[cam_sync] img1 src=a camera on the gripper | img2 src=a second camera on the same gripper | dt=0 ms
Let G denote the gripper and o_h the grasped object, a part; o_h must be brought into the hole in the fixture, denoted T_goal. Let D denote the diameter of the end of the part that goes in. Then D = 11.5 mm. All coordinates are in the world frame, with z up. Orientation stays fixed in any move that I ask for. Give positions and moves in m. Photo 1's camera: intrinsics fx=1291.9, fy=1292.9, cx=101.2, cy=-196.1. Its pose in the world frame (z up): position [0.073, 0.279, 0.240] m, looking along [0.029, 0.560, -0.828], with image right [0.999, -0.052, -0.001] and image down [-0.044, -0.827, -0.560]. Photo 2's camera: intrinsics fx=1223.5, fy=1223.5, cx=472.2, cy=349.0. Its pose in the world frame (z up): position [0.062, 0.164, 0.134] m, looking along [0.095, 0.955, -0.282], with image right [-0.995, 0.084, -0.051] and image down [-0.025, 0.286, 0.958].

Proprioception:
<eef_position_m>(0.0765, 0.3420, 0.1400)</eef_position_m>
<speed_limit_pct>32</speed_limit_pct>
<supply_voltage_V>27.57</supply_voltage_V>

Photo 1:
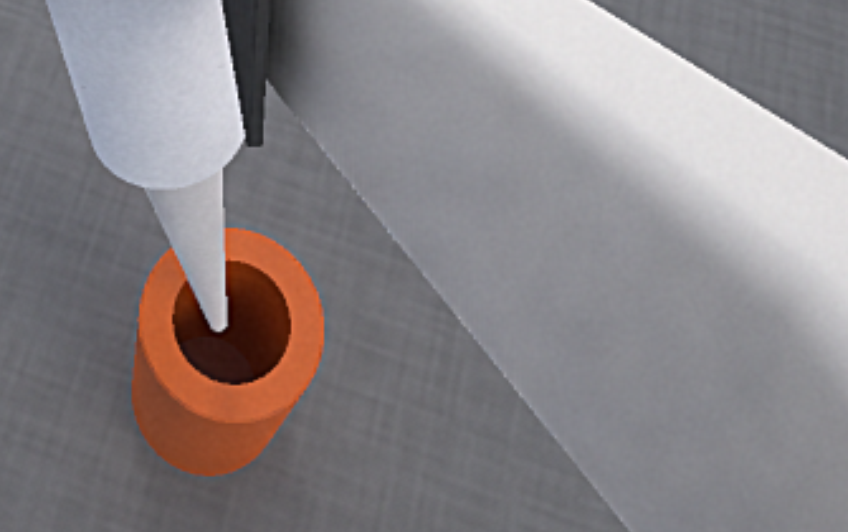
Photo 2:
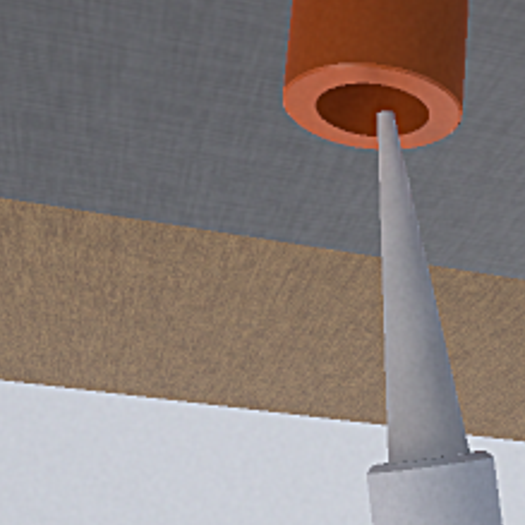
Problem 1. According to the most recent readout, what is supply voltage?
27.57 V
